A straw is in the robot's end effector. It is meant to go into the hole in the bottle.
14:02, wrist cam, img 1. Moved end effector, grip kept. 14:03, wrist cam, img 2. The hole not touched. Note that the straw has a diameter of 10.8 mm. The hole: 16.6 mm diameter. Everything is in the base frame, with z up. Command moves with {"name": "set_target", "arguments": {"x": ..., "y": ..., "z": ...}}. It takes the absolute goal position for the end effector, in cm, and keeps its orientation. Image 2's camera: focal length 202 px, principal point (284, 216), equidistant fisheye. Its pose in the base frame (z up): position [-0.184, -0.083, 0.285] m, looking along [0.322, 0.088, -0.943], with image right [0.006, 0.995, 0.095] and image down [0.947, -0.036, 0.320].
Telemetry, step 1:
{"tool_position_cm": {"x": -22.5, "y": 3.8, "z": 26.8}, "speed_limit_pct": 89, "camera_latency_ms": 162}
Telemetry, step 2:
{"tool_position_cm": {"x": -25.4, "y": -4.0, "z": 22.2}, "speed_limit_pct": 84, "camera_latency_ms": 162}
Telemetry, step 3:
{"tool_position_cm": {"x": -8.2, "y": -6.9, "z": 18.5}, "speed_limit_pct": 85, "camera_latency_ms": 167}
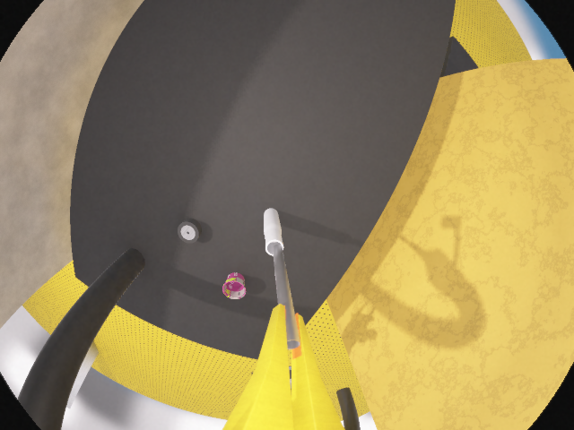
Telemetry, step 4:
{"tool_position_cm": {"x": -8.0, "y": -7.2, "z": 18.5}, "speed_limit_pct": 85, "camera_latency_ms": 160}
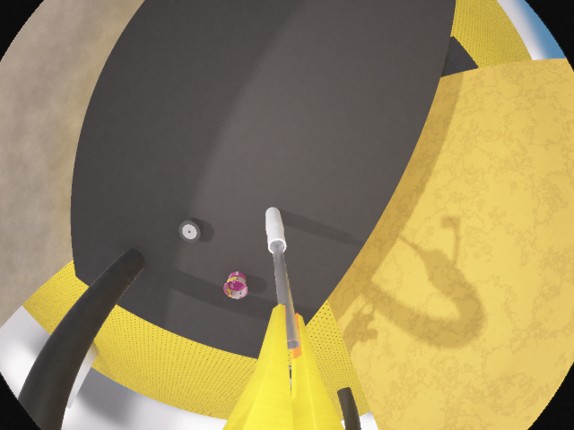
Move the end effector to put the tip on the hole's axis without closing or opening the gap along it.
{"name": "set_target", "arguments": {"x": -8.3, "y": -7.2, "z": 18.5}}
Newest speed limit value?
85%
